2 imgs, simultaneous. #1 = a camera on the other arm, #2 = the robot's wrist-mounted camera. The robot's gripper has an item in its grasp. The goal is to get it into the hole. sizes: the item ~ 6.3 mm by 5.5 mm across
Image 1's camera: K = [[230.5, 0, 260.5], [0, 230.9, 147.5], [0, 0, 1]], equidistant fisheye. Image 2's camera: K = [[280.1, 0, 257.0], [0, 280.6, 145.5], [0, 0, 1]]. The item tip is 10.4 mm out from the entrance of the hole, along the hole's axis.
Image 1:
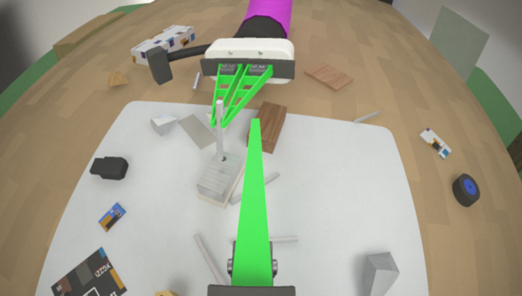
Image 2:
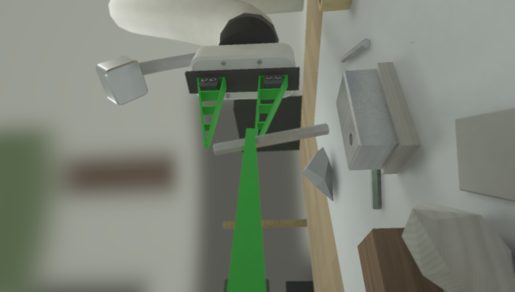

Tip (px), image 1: (220, 158)
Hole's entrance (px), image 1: (223, 158)
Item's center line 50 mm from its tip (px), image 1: (219, 114)
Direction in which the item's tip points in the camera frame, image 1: [-0.10, 0.75, 0.65]
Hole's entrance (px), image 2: (350, 139)
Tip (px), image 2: (327, 128)
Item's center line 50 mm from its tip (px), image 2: (235, 145)
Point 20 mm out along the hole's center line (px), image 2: (311, 141)
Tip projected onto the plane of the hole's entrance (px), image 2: (347, 127)
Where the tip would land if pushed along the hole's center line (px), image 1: (220, 165)
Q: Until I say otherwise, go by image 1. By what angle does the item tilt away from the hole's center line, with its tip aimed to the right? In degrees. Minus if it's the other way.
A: -5
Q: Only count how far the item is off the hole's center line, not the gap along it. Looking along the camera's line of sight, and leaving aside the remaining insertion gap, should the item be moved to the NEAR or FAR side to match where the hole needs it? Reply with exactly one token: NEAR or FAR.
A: FAR
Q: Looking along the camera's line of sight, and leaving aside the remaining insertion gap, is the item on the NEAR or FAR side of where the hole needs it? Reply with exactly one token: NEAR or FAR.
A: NEAR
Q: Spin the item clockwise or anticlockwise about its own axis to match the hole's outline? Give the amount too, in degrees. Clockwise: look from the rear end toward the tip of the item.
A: Hard to tell from this view: somewhere between 20 degrees clockwise and 17 degrees anticlockwise. A closer look or another angle would help.
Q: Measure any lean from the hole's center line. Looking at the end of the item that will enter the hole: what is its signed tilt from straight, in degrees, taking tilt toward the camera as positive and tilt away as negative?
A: 8°
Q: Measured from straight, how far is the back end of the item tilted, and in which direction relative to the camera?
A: 8°, away from the camera
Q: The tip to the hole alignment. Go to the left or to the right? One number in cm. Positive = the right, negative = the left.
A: 0.3
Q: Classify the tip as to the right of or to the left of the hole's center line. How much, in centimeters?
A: Left, 0.3 cm
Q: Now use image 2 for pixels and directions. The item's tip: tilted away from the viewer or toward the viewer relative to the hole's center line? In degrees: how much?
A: Away, 5 degrees
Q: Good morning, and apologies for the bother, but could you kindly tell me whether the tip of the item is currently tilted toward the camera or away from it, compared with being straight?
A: Away
